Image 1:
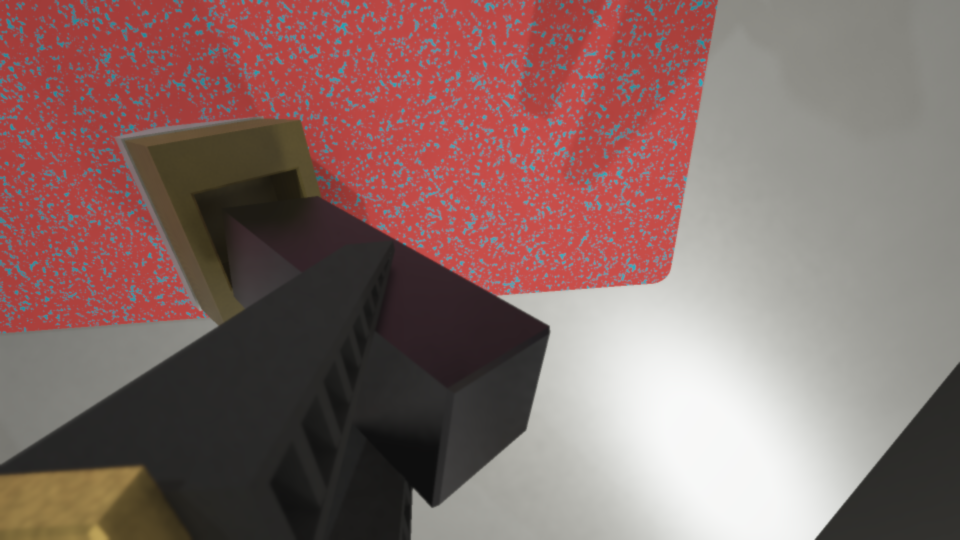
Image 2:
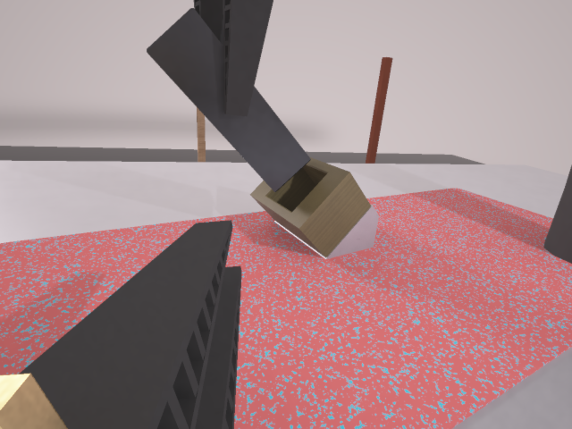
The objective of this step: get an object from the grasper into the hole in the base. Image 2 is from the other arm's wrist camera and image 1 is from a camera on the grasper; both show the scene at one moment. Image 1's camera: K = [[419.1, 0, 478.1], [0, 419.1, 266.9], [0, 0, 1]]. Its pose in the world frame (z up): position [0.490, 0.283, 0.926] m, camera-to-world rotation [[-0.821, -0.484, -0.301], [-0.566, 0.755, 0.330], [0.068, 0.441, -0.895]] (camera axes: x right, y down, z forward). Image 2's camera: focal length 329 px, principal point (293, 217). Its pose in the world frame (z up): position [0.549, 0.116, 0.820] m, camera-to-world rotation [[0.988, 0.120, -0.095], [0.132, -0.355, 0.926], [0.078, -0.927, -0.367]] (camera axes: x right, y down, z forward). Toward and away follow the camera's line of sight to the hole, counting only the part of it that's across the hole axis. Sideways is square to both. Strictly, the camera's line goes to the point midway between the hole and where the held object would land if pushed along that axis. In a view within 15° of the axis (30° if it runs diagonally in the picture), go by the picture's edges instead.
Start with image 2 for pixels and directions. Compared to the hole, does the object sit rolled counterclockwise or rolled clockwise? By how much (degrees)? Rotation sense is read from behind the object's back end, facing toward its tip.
9° clockwise
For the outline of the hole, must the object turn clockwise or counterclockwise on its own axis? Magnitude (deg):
9° counterclockwise
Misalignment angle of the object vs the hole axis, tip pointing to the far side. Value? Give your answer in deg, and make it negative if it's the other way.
-9
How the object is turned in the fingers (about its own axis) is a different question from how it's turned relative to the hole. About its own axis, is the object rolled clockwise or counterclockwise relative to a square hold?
clockwise
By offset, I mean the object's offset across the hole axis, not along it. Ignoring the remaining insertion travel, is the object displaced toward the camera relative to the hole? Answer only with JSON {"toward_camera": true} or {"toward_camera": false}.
{"toward_camera": false}
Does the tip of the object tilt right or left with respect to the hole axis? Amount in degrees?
1° right
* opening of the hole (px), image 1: (265, 227)
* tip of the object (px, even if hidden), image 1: (275, 243)
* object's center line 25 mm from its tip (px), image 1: (304, 266)
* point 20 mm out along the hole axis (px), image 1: (284, 236)
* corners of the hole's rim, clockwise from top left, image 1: (194, 194), (296, 169), (321, 253), (232, 288)
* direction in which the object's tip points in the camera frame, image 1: [-0.73, -0.38, 0.57]
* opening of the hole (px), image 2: (295, 184)
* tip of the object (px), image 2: (286, 170)
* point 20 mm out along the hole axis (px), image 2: (282, 168)
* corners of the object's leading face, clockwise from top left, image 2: (264, 179), (294, 151), (310, 160), (276, 191)
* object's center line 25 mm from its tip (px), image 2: (267, 148)
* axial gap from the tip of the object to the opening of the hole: 13.8 mm
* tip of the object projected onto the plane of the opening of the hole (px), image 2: (294, 181)
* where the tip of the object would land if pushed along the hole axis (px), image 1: (262, 237)
